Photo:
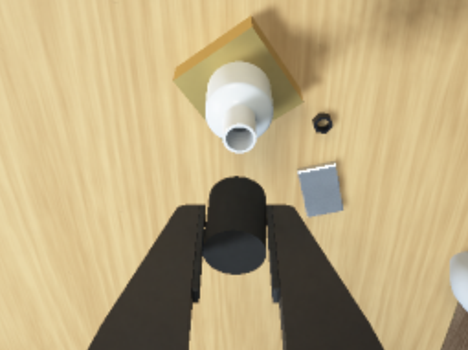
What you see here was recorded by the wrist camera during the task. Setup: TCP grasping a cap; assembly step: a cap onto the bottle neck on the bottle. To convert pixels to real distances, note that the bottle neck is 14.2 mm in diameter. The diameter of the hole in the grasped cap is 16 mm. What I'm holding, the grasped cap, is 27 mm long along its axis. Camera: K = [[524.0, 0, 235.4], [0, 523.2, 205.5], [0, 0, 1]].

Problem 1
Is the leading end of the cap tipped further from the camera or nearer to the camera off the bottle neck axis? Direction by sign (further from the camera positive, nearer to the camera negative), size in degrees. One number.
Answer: -3

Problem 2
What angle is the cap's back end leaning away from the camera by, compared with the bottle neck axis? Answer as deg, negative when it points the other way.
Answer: 3

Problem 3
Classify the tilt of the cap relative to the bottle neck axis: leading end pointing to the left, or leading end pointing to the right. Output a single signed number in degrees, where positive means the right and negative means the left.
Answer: 2

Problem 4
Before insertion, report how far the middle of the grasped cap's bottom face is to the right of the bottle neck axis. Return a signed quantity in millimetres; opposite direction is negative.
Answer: -0.9
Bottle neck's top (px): x=239, y=139
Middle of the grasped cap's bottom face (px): x=237, y=198
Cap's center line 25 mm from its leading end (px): x=234, y=248
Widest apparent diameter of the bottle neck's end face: 34 px
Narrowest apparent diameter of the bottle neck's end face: 29 px
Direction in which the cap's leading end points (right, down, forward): [0.04, -0.66, 0.75]
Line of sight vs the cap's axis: 40°
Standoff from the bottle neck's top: 40.6 mm
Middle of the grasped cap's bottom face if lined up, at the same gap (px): x=240, y=198
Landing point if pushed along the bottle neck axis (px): x=237, y=139
